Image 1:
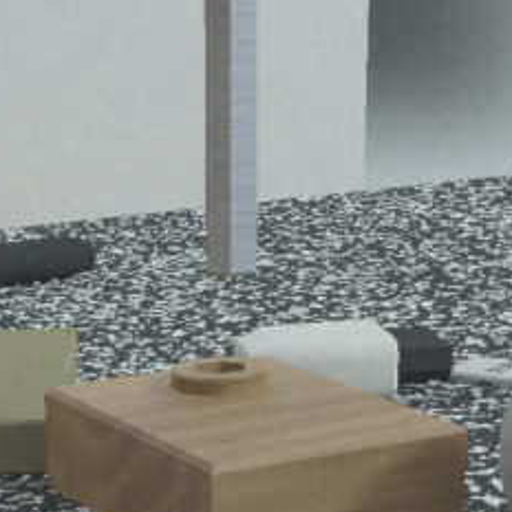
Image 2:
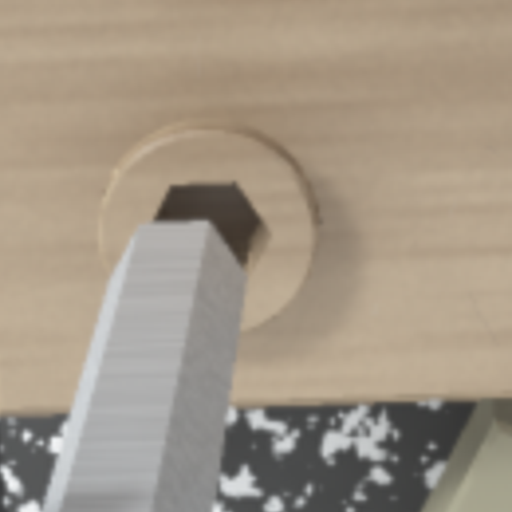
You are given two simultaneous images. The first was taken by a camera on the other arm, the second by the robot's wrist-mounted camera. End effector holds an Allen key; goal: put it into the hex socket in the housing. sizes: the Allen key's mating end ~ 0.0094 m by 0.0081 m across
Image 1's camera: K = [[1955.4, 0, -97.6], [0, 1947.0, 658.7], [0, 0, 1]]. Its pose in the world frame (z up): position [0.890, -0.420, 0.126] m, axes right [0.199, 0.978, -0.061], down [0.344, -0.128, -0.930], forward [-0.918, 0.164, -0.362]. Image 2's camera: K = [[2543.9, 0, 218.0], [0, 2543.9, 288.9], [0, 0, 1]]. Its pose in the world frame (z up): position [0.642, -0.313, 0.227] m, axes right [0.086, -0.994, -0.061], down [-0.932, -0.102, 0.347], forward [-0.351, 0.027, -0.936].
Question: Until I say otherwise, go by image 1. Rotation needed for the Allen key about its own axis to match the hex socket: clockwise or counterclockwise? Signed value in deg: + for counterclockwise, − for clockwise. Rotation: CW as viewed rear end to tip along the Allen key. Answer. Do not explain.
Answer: 0

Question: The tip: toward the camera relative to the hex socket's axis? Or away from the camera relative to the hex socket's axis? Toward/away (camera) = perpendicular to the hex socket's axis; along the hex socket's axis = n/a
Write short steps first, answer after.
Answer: Image 1: tip at x=231, y=272, hex socket at x=219, y=367
Image 2: tip at x=179, y=276, hex socket at x=207, y=237
Let g be the gap along the axis, d the offset away from image 1's camera, and s the offset to the right in image 1
s ≈ 2.0 mm
In image 1 it looks 15.5 mm out along the axis: 0.97 g + 0.23 d = 15.5
In image 2 it looks 3.0 mm out along the axis: 0.33 g + 0.91 d - 0.24 s = 3.0
Solving: g = 16.5 mm, d = -2.2 mm
Final answer: Toward

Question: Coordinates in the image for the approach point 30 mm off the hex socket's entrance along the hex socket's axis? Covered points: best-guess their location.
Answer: x=218, y=187

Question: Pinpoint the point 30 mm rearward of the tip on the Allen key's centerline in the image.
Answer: x=231, y=84

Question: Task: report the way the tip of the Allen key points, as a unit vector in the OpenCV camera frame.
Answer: [0.06, 0.93, 0.36]

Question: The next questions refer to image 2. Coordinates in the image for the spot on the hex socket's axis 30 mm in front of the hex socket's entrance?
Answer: x=176, y=393

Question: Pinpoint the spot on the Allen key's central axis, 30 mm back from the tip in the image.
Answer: x=139, y=457

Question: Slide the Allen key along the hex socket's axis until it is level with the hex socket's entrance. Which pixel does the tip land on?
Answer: x=195, y=199

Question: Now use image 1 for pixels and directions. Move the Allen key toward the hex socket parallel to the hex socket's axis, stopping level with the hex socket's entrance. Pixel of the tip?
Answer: x=231, y=370
